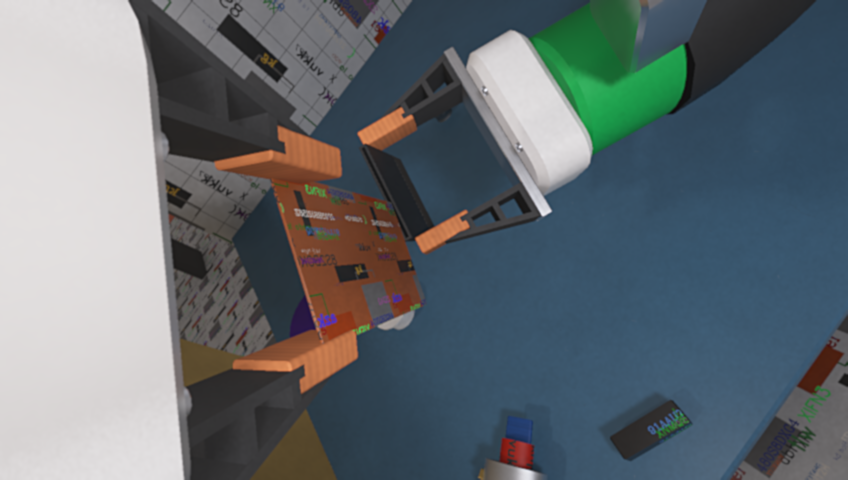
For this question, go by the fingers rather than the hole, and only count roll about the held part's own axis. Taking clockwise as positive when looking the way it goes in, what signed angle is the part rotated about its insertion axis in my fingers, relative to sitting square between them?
-16°
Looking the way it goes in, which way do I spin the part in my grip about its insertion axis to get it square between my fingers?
Clockwise
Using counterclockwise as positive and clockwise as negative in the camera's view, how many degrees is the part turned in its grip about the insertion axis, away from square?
+16°
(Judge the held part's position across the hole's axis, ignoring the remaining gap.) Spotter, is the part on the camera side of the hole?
Yes
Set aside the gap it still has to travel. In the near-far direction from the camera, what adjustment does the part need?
Move it farther from the camera.
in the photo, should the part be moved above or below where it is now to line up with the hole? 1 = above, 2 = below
1
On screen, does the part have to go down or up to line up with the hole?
Up
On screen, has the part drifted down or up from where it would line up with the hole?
Down
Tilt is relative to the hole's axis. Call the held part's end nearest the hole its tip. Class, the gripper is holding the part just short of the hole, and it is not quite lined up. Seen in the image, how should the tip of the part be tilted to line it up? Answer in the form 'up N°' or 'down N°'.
up 2°
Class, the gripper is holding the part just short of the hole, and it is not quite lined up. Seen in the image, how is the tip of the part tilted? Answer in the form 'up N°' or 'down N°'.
down 2°
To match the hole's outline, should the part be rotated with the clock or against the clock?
against
